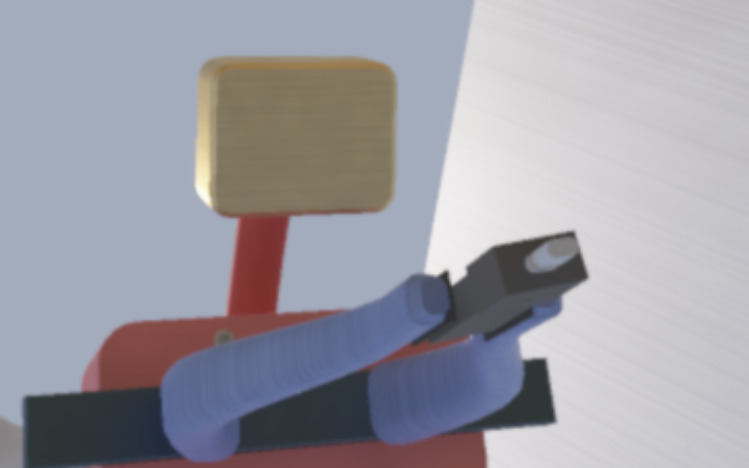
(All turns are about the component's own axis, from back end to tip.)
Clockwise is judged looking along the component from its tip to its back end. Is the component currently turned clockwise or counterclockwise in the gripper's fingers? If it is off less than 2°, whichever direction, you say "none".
Counterclockwise
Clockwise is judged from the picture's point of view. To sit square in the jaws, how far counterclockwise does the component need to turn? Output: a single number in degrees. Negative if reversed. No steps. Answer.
-7.5
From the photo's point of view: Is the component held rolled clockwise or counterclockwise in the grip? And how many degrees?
7.5° counterclockwise
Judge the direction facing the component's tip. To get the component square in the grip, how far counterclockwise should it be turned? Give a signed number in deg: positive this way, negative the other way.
-7.5
